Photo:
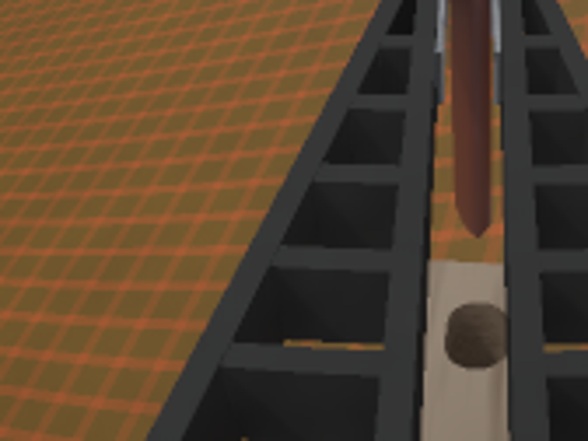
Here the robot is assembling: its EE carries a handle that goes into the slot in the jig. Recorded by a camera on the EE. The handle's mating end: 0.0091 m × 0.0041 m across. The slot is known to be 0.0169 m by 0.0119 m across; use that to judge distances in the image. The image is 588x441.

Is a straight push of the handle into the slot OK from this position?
Not yet. Twist the handle 34° clockwise, as seen from its tail end. Shift the handle 4.2 mm to the near side. Then slide it straight in.
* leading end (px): (473, 226)
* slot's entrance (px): (476, 335)
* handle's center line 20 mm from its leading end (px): (472, 145)
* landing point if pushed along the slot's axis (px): (473, 318)
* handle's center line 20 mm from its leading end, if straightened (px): (472, 143)
